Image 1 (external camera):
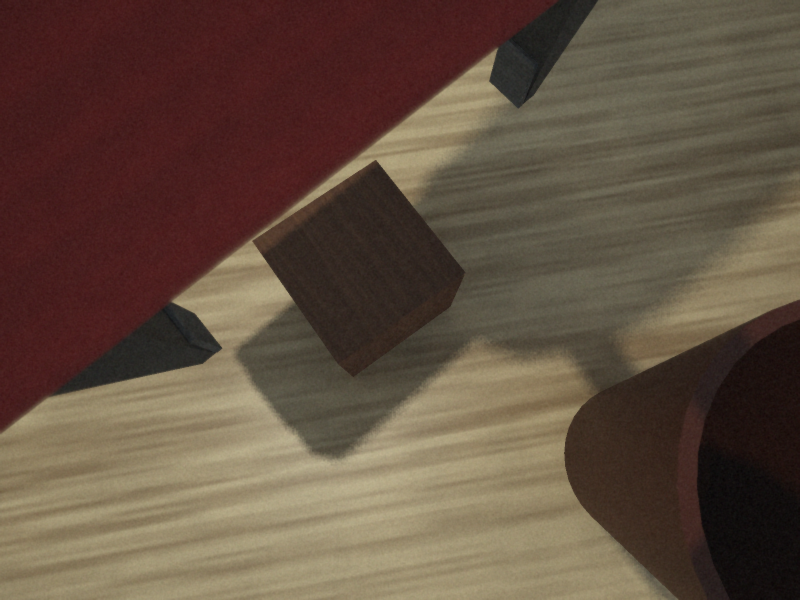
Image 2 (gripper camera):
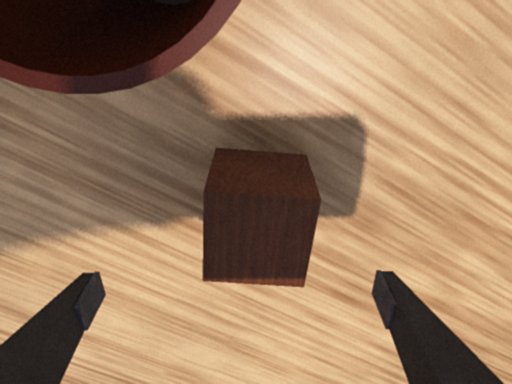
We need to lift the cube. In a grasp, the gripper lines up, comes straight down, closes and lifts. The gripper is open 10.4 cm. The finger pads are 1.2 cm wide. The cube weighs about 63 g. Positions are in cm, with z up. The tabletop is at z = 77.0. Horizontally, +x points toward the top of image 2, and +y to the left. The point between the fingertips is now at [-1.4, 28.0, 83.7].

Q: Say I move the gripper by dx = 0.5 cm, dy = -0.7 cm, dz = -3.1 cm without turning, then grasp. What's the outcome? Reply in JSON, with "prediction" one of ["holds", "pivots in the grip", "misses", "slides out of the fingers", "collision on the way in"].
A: {"prediction": "holds"}

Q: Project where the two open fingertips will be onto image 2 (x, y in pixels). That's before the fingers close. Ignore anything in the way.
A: [142, 227] and [371, 226]

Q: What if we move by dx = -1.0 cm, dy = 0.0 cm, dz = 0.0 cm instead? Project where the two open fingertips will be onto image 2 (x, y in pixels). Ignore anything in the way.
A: [108, 301] and [369, 300]

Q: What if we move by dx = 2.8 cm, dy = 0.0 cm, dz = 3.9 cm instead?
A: [18, 309] and [438, 307]
